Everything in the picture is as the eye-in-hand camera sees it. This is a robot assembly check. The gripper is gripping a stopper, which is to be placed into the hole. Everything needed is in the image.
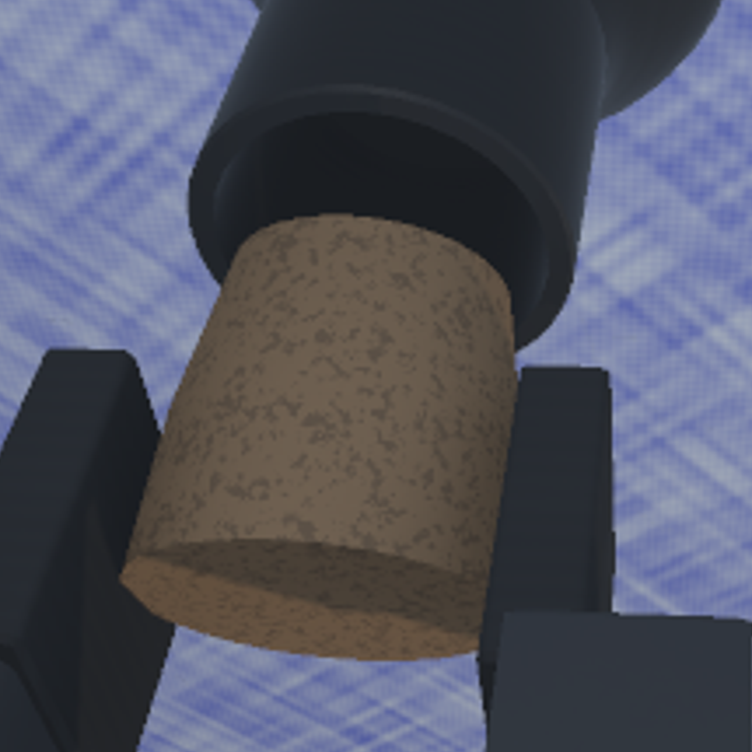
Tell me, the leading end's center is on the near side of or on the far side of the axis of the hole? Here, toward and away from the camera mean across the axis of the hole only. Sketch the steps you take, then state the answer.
Leading end at (373, 288), hole at (382, 247)
Gap along the axis ≈ 3.4 mm
Pushed straight in, it lands at (381, 260)
Its miss has a component of 12.6 px to the far side
Scale that way ≈ 8.62 px/mm
Offset = 12.6 / 8.62 = 1.5 mm
Answer: Far side

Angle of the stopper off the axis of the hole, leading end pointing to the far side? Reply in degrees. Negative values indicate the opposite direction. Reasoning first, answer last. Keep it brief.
If it were straight, the stopper would be seen about 46° from end-on
It's seen about 62° from end-on
Its back end leans 62 - 46 = 16° to the far side, so its leading end points to the near side
Answer: -16

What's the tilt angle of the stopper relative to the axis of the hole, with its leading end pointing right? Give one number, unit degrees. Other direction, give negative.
-6

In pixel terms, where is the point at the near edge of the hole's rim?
(417, 122)

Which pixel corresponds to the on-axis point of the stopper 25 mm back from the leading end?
(328, 579)

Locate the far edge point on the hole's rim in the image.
(351, 354)
